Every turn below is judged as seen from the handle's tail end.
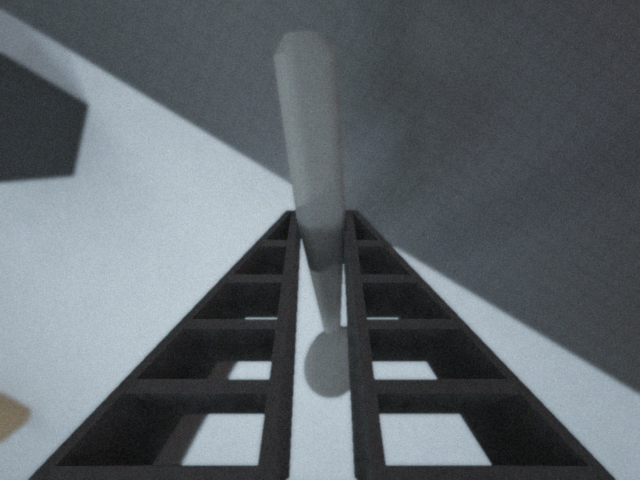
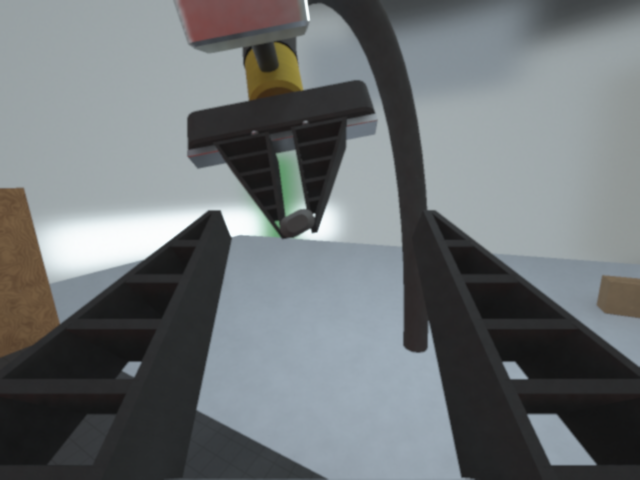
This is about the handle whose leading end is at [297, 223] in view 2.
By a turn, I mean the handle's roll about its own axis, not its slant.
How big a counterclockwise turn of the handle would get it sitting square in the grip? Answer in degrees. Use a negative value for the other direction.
+17.9
